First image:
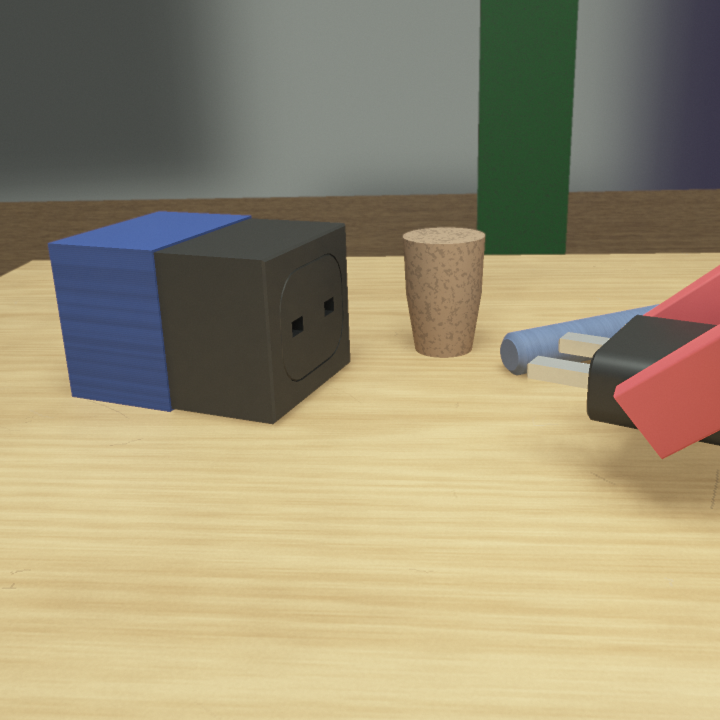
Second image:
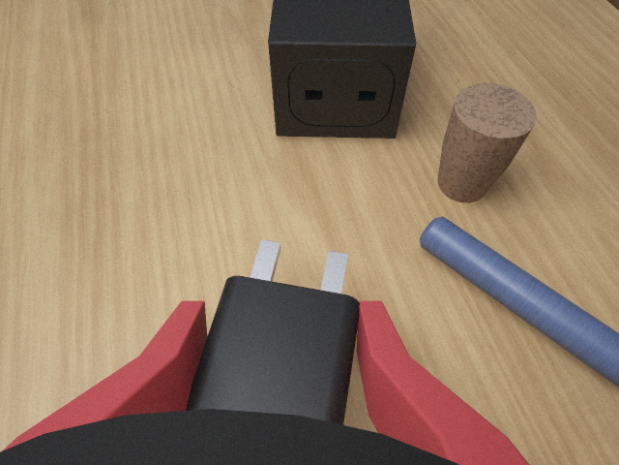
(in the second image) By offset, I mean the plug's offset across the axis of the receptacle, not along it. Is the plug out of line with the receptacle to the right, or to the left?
left

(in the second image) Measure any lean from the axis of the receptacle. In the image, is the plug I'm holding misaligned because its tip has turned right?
Yes

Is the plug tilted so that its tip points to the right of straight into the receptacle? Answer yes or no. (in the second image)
yes

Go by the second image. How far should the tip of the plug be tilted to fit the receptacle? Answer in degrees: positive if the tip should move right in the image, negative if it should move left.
-10°
